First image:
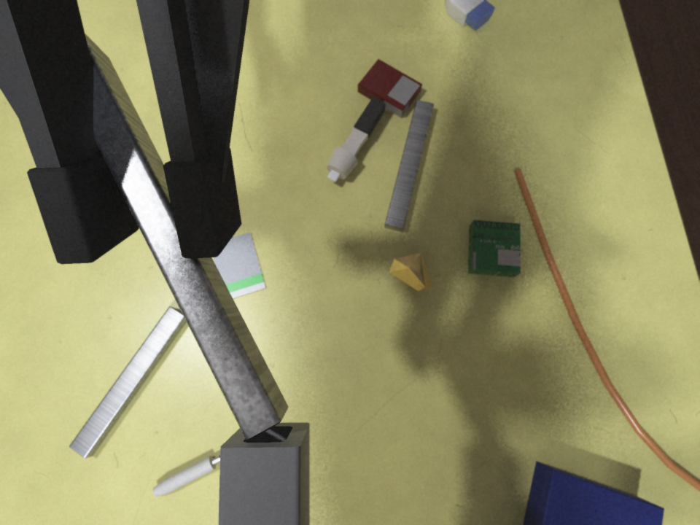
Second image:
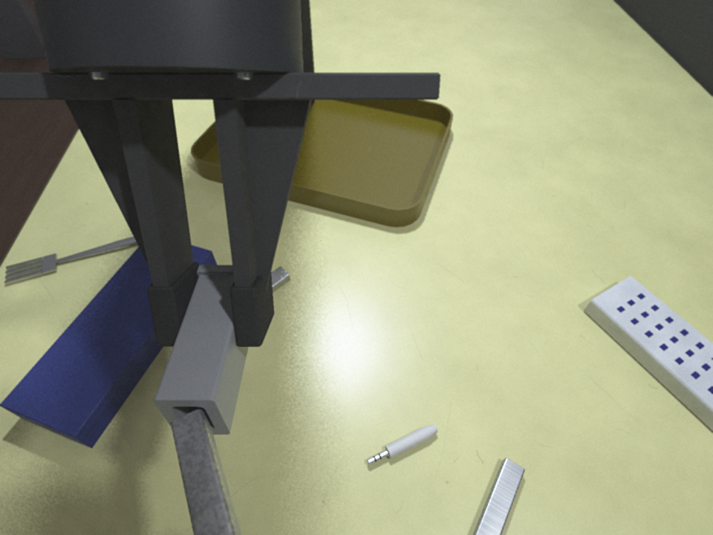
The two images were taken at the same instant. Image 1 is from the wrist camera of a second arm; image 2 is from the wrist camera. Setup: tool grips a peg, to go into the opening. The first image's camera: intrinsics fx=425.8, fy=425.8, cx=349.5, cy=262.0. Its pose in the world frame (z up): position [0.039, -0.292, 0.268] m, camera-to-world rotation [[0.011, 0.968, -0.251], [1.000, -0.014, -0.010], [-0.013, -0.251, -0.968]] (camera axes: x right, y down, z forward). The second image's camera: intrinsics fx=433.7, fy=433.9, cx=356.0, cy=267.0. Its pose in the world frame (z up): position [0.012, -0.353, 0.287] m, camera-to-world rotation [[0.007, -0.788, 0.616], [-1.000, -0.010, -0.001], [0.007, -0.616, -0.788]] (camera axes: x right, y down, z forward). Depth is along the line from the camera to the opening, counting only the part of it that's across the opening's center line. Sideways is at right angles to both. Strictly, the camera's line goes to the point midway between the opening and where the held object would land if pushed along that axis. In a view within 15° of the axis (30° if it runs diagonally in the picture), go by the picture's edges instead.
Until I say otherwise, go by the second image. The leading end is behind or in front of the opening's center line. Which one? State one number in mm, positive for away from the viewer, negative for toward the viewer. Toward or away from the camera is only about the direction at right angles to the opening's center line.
-0.2

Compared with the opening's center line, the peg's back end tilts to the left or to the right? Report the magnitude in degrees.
24.2° right

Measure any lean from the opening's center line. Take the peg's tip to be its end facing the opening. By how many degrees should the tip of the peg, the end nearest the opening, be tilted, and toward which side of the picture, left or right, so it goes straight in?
24.2° to the right

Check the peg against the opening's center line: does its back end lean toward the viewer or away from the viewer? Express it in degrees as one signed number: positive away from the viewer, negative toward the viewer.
-14.0

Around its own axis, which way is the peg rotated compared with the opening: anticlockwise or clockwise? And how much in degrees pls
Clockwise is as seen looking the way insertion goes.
0.6° clockwise

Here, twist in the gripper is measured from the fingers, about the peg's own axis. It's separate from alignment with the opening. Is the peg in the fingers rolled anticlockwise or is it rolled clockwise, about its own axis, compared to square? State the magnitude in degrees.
0.8° anticlockwise
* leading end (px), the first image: (269, 423)
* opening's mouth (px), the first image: (269, 433)
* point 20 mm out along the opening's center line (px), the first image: (270, 339)
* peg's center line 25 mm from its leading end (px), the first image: (216, 320)
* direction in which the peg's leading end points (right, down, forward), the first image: [0.47, 0.88, -0.07]
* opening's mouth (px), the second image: (193, 418)
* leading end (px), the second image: (191, 425)
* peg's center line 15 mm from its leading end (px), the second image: (204, 478)
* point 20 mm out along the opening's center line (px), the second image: (171, 499)
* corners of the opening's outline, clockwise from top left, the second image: (170, 406), (203, 406), (215, 429), (184, 429)
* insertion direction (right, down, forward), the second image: [0.01, -0.71, 0.70]
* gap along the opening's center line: 2.2 mm
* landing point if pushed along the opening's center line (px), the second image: (194, 418)
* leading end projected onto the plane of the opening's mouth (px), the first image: (268, 433)
